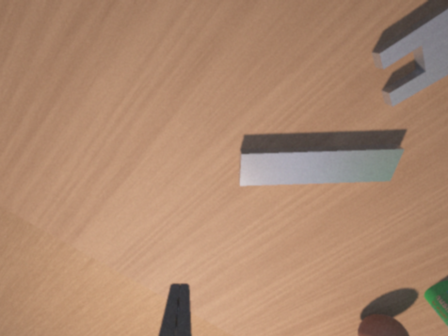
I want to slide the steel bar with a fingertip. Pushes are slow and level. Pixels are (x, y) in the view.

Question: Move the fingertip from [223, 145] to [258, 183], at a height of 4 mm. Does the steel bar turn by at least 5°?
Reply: Yes
